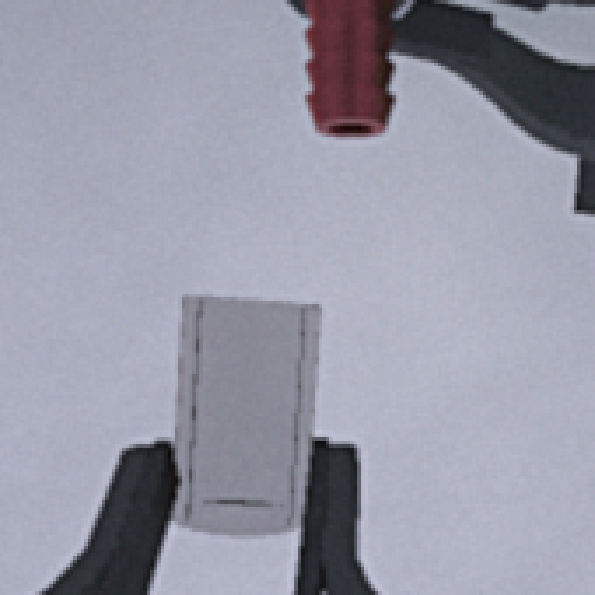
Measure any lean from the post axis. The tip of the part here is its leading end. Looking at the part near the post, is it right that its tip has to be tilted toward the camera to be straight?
No
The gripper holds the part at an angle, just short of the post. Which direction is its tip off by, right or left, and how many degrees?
Right, 5 degrees
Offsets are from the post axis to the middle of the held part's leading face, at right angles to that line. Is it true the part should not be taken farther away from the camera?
No
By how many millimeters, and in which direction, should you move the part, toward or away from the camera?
10.2 mm away from the camera
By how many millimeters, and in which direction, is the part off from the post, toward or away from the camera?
10.2 mm toward the camera
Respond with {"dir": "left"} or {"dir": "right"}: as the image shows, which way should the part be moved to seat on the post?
{"dir": "right"}
